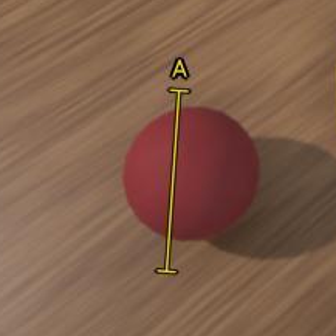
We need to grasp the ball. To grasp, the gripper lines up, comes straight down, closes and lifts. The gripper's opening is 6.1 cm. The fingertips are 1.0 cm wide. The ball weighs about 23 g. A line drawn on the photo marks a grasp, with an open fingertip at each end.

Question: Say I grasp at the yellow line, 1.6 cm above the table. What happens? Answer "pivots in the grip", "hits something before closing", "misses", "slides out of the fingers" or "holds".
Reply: holds
